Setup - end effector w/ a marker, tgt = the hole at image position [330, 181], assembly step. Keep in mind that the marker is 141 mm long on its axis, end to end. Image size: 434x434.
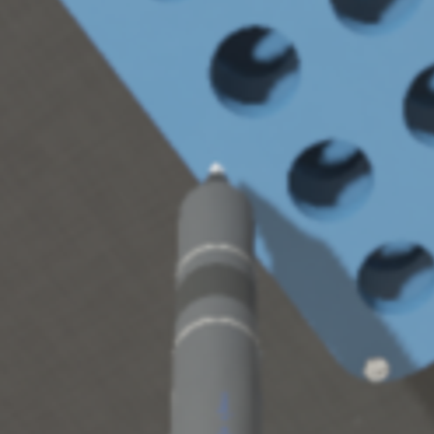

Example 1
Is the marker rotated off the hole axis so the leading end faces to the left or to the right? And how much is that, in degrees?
Right, 0.2°

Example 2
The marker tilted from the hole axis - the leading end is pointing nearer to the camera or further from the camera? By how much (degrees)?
Further, 1.1°

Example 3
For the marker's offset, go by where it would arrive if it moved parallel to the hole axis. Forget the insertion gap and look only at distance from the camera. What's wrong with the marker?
Too close to the camera.

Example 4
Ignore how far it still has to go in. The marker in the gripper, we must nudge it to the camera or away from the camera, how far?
Away from the camera, 7.7 mm.

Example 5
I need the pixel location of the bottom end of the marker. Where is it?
(216, 168)

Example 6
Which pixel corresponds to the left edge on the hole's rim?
(286, 185)

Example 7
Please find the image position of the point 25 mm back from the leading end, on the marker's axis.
(216, 238)

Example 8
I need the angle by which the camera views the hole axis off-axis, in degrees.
26.8°

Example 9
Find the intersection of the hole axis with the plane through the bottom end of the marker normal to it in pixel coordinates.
(332, 199)

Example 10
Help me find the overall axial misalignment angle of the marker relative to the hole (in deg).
1.1°
